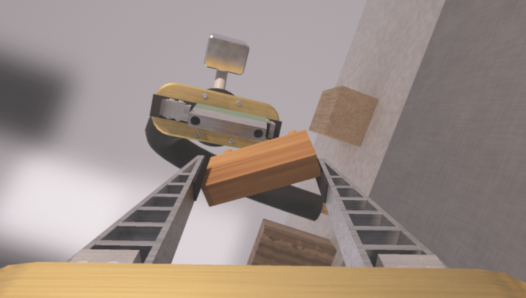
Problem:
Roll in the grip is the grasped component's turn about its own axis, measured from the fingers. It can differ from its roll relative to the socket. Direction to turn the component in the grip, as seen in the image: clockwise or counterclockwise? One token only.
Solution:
clockwise
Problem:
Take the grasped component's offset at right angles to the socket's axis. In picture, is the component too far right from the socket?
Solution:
Yes
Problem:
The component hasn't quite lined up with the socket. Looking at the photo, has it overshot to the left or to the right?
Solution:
It has overshot to the right.
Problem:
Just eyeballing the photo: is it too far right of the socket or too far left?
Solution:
It's too far right.
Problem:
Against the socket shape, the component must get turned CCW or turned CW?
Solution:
CW
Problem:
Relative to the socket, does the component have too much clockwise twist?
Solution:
No.
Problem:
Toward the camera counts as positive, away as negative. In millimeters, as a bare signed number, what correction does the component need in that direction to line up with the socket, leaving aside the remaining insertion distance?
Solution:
2
